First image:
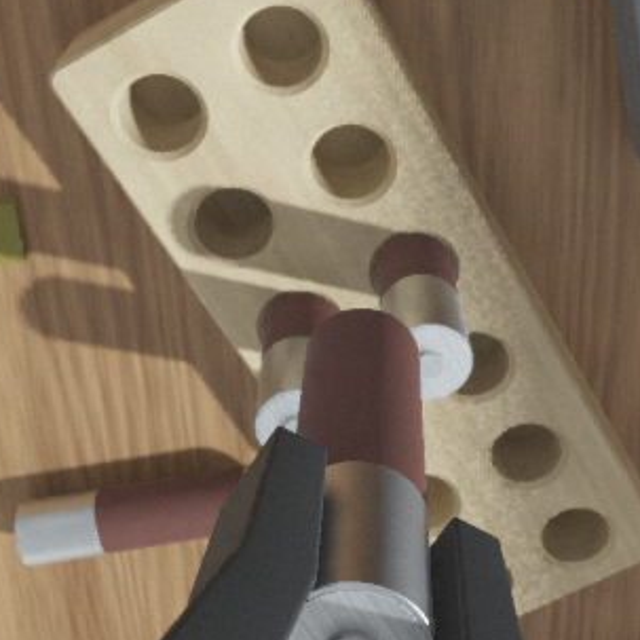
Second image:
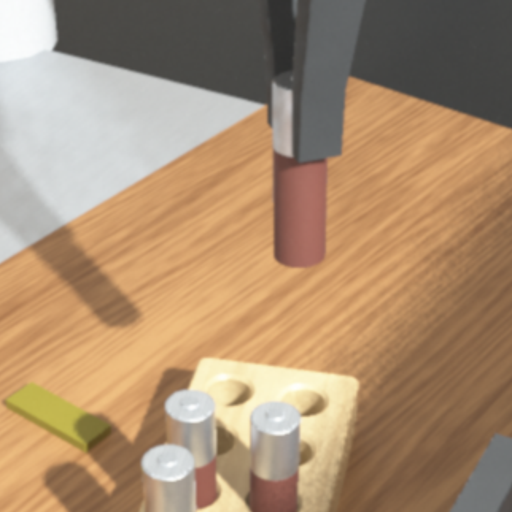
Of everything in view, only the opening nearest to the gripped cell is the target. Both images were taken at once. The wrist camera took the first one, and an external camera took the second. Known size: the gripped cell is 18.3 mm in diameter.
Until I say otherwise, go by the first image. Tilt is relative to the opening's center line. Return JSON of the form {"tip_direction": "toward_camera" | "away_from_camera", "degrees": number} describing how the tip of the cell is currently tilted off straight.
{"tip_direction": "away_from_camera", "degrees": 1.6}
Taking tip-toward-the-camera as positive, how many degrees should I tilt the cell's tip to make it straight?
1.6 degrees
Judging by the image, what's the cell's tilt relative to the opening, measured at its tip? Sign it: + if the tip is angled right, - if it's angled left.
2.7°
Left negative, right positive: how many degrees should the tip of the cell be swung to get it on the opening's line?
-2.7°
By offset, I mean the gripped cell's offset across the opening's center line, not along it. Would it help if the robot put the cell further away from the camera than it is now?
Yes
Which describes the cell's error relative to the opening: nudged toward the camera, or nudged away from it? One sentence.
It's nudged toward the camera.
